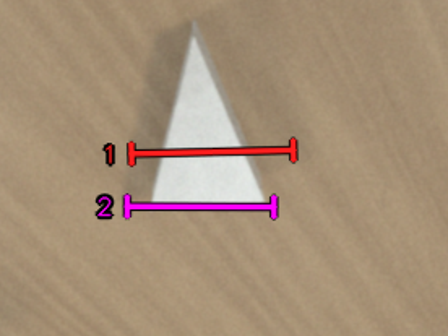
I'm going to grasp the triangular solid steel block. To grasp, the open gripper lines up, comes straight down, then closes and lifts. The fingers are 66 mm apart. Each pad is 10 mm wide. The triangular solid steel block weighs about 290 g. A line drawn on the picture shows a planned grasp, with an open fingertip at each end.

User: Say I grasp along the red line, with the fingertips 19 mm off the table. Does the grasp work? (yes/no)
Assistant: yes
